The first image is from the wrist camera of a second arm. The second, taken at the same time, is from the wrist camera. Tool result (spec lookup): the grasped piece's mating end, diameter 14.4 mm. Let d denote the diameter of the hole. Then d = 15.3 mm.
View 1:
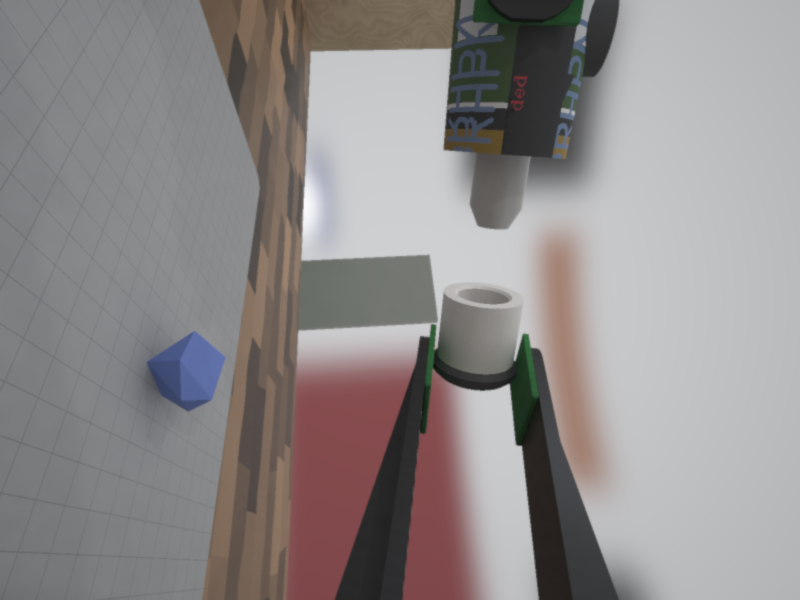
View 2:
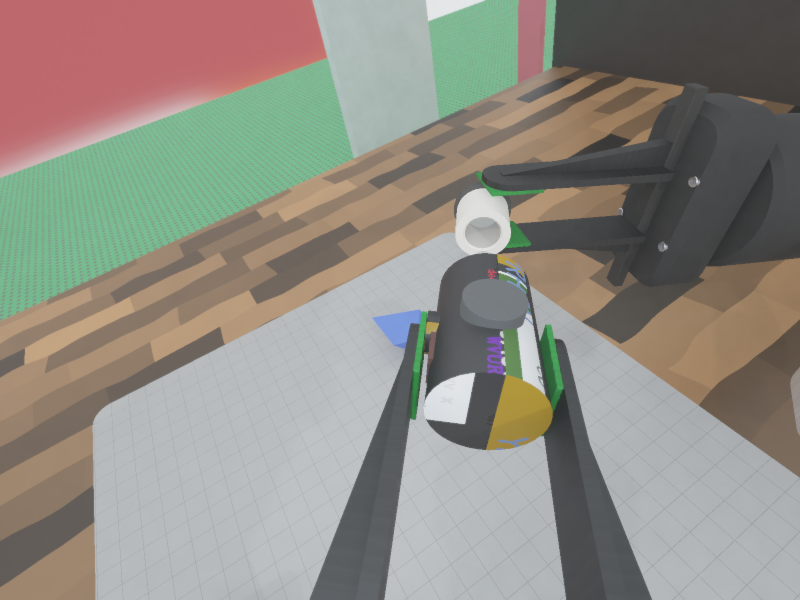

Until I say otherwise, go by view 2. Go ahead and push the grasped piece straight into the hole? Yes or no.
Yes. It's lined up and straight, so guide it straight in.
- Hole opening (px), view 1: (483, 294)
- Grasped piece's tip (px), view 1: (492, 226)
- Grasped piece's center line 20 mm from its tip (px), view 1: (503, 151)
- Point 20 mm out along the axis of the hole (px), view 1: (492, 227)
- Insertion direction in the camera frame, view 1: [-0.07, 0.94, 0.34]
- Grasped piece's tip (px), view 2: (483, 260)
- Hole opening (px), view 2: (482, 234)
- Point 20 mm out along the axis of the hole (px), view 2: (483, 260)
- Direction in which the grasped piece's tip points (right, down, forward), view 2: [0.14, -0.63, 0.76]
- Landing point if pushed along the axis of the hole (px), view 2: (482, 234)
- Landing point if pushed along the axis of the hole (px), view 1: (483, 294)
